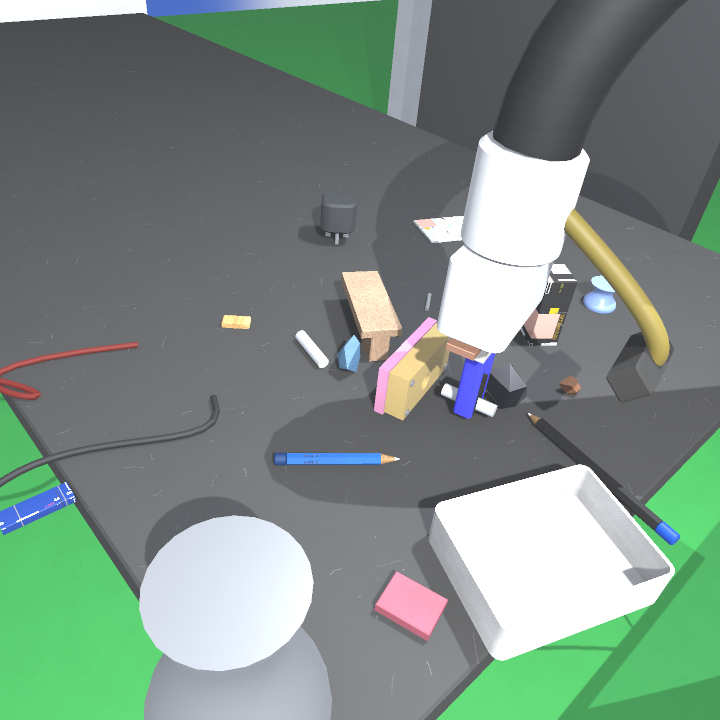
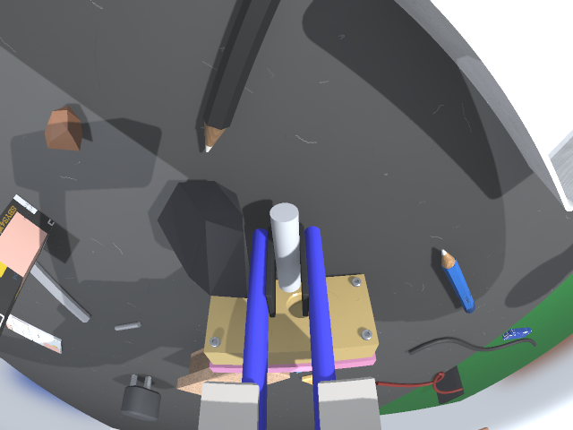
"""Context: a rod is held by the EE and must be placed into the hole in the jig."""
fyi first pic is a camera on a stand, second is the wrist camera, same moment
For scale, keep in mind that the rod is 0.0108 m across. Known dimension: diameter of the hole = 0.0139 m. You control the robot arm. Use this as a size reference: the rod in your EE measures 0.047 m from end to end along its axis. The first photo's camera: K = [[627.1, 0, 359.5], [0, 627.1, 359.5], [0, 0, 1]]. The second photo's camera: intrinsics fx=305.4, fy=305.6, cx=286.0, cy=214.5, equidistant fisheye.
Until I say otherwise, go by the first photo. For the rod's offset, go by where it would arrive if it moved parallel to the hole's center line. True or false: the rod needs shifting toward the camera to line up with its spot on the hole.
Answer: True
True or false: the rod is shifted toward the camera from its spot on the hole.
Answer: False
